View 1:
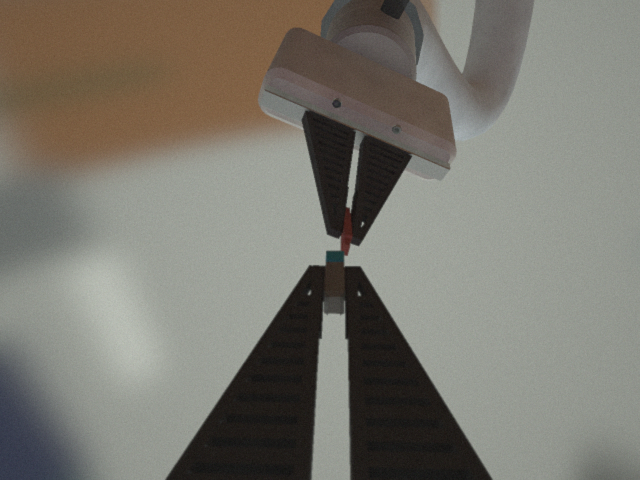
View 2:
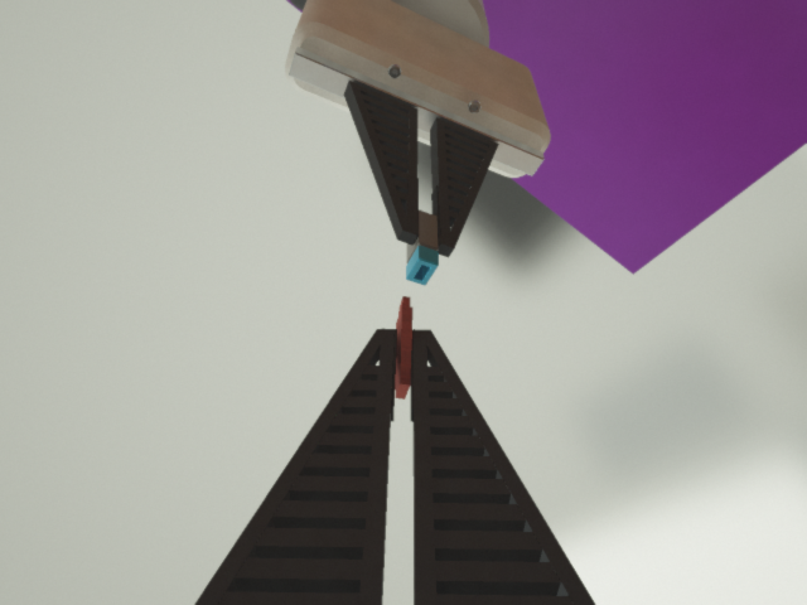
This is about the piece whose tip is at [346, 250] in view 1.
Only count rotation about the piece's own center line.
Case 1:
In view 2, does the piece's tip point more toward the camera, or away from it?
away
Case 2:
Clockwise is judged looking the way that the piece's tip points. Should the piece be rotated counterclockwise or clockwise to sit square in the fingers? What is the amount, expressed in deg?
11.3 degrees counterclockwise
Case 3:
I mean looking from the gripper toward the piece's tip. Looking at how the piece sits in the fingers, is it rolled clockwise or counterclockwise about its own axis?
clockwise
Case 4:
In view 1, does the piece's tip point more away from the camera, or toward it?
toward
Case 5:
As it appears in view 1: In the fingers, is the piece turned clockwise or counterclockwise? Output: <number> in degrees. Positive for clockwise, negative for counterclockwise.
-11.3
